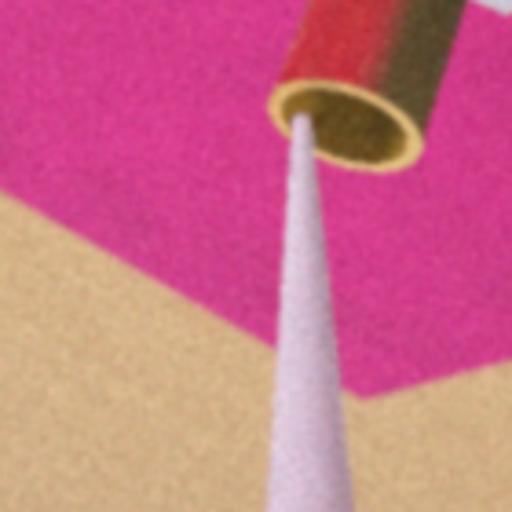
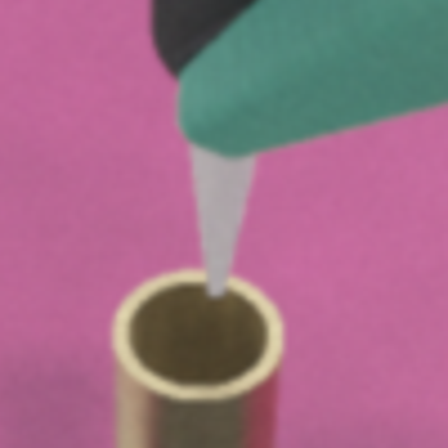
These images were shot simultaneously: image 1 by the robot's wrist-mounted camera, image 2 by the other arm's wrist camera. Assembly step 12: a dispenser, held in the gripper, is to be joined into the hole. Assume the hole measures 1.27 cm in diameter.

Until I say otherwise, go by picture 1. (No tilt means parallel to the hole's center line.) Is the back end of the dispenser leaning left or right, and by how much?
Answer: Right, 19°
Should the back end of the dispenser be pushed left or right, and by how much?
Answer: Left, 19°
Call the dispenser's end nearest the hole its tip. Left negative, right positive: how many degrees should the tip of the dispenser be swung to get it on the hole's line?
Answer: 19°
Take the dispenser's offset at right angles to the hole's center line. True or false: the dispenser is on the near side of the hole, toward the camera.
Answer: True
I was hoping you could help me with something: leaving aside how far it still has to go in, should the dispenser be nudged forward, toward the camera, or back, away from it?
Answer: back
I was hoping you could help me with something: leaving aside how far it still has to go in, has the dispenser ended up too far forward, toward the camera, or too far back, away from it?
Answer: forward
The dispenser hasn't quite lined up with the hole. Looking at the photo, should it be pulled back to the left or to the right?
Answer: It should be pulled back to the right.
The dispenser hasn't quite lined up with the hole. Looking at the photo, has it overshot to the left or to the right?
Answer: It has overshot to the left.
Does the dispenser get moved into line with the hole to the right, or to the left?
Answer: right
